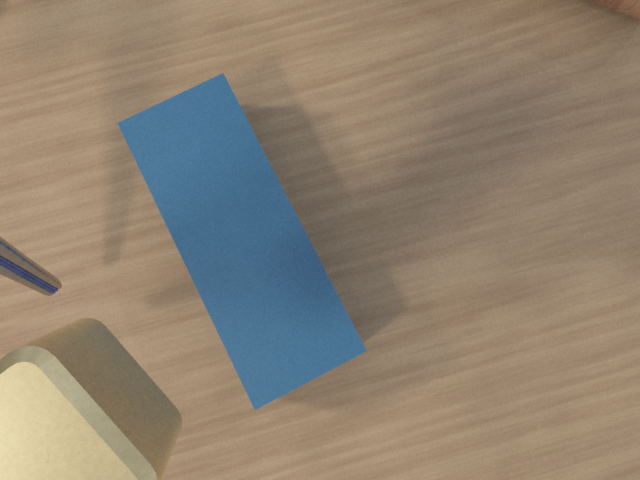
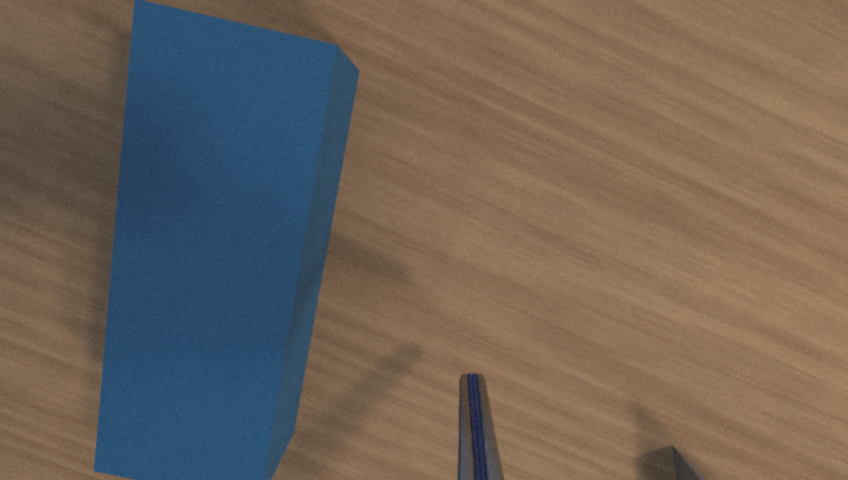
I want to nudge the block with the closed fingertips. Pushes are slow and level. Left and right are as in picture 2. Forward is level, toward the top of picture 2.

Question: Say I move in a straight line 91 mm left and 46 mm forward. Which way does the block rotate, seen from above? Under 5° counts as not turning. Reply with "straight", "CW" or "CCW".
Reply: CCW
